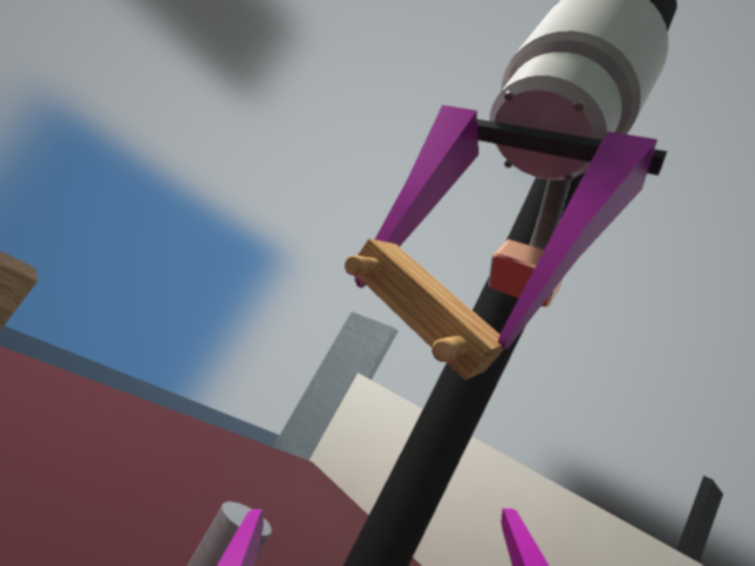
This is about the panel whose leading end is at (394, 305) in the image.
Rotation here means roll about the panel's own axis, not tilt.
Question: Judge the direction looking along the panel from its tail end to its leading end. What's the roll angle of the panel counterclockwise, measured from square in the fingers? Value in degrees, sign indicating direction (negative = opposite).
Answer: 20
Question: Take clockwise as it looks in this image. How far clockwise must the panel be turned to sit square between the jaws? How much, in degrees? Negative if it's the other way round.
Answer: -20
